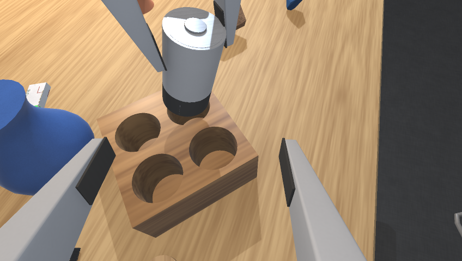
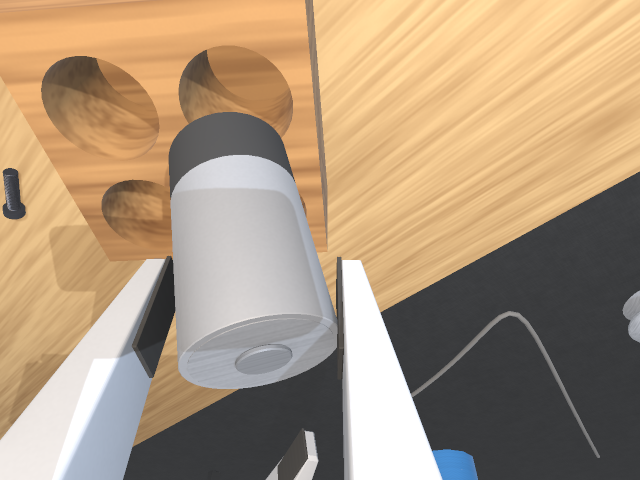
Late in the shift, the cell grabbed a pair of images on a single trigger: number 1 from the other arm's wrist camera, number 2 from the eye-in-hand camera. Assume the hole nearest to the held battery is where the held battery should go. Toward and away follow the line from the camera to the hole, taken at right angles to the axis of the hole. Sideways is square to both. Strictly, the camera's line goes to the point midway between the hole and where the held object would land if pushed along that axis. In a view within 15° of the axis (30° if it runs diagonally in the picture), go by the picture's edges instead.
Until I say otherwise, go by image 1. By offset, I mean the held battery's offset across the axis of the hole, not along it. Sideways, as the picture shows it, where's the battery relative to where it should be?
Too far right
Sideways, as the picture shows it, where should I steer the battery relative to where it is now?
Further left
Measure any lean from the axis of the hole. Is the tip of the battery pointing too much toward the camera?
No
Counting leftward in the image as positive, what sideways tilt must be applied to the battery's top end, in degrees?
16°
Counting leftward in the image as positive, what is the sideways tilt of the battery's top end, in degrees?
-16°
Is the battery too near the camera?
Yes
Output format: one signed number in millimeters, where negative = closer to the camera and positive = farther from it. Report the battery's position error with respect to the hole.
-7.6
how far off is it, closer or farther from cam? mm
closer, 7.6 mm
